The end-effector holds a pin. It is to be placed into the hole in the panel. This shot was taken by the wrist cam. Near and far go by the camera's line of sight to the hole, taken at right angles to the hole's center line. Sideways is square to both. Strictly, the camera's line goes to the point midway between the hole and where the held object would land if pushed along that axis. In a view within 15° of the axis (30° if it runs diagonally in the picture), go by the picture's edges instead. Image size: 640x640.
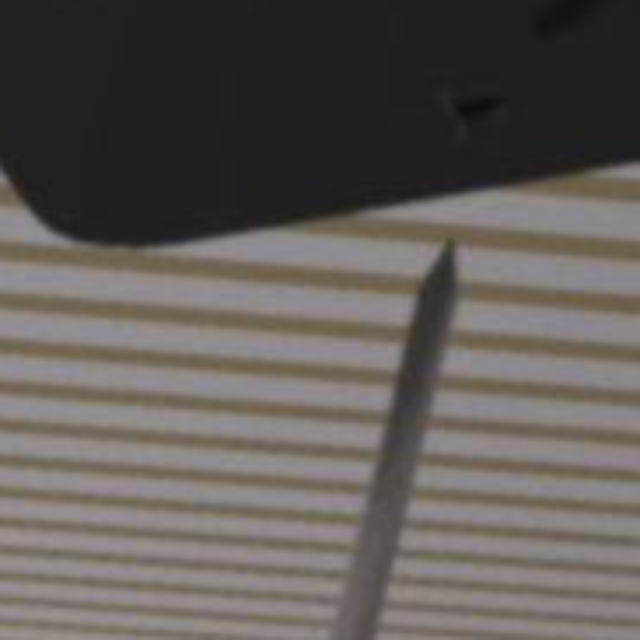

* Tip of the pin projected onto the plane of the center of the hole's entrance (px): (433, 87)
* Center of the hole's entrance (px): (479, 111)
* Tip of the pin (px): (452, 240)
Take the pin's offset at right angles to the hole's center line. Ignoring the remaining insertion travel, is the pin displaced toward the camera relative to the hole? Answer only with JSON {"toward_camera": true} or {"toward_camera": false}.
{"toward_camera": true}
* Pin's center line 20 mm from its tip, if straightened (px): (489, 549)
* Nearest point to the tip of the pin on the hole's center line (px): (498, 261)
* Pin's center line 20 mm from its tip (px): (378, 533)
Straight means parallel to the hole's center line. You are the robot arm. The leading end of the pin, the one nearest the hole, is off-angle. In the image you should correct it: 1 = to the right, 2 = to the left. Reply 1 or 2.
2
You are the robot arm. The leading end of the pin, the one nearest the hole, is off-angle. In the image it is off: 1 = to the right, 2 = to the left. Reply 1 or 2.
1
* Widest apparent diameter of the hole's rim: 46 px
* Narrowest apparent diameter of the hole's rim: 20 px
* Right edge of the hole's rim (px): (502, 107)
